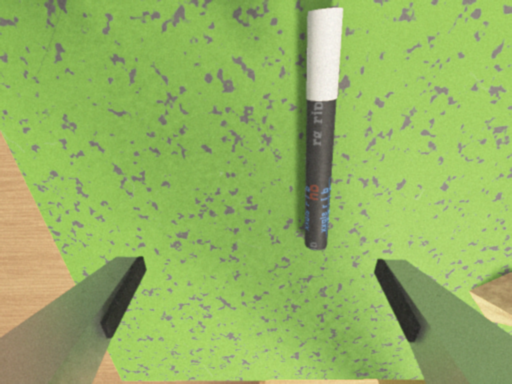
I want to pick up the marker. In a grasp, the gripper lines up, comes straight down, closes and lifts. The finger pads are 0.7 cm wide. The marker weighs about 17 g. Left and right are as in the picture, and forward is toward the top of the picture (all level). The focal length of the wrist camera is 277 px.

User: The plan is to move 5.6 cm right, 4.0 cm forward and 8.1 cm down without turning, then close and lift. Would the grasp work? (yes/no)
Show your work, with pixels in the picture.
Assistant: Open fingertips: (286, 106) and (438, 107)
Their height above the table: 0.7 cm
Way in: clear.
The fingers overlap it by 0.9 cm from their tips.
Width at the pads: 1.6 cm
Once gripped, the pads press on it about 5° from head-on.
Weight: about 17 g
Center of mass: (319, 149), 2.5 cm horizontally from the middle of where it's gripped
The pads can hold that.
Answer: yes
